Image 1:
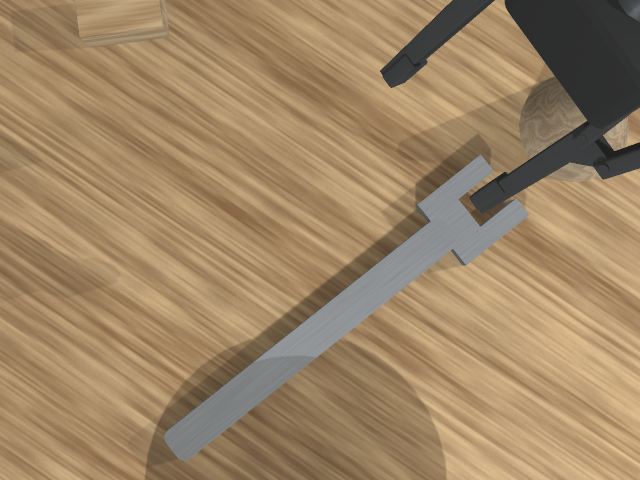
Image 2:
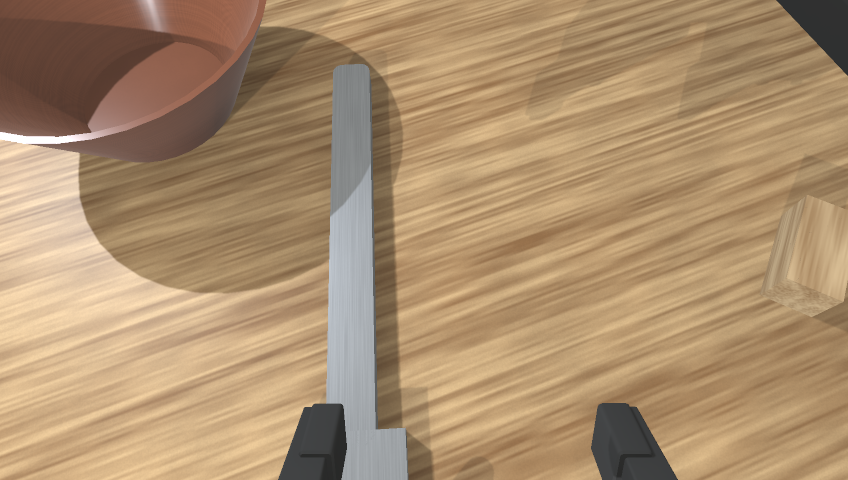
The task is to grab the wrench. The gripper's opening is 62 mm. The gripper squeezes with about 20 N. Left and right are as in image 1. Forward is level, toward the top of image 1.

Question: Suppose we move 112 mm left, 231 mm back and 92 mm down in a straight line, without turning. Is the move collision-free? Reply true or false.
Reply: false
